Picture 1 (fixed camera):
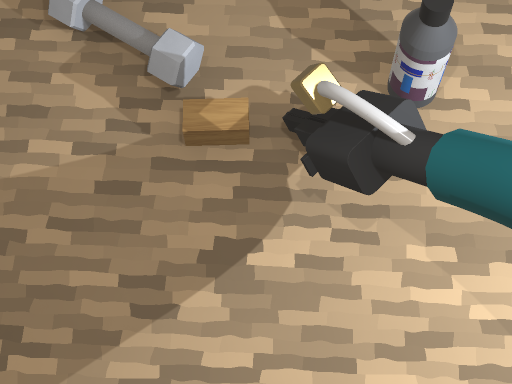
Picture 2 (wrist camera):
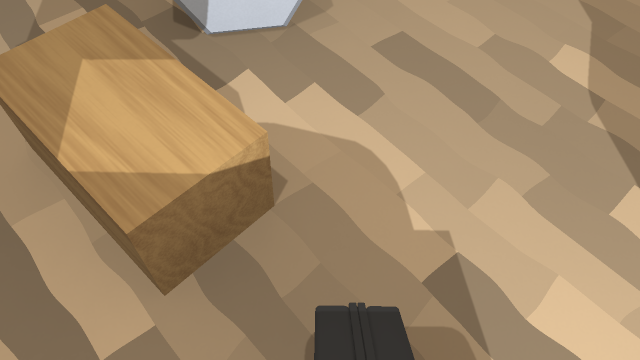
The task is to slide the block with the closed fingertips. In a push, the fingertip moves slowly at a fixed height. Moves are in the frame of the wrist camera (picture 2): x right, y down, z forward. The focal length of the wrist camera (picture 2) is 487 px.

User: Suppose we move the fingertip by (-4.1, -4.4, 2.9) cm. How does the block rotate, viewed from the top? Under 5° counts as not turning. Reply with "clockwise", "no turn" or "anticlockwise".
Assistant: anticlockwise
